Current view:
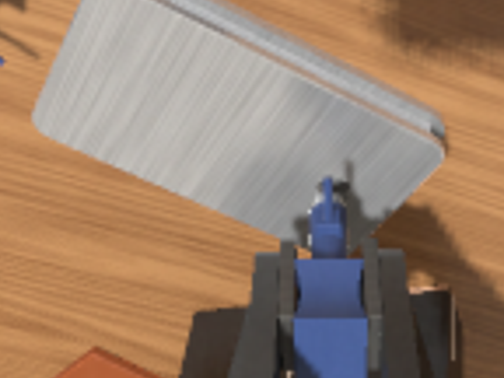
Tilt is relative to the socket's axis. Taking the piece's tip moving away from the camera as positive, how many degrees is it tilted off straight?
10°
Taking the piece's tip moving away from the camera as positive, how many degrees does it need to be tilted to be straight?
-10°
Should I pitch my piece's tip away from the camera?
No.
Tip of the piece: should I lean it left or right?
Right.
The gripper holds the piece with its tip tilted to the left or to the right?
The tip is tilted to the left.
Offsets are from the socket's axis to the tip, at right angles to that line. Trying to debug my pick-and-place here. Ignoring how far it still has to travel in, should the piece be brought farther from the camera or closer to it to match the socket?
Closer
